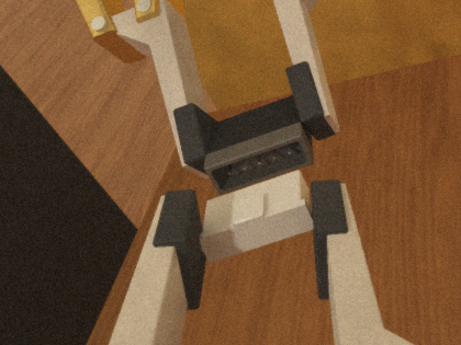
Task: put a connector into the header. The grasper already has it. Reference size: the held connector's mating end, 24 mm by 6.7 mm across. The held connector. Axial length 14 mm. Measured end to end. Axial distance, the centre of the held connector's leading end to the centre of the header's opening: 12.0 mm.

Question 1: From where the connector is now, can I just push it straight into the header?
Yes. It's lined up and straight, so slide it straight in.

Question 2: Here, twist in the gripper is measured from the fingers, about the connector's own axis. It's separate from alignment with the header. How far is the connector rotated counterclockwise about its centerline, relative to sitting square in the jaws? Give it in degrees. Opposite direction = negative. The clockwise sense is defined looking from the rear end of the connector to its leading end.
18
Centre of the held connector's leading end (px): (257, 195)
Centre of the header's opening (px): (259, 166)
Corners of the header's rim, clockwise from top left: (210, 171), (298, 140), (308, 161), (221, 191)
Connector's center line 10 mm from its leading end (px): (256, 222)
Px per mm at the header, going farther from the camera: 3.2
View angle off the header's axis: 34 degrees
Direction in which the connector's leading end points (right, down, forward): [-0.07, -0.50, 0.86]
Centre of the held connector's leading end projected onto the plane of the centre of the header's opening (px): (258, 167)
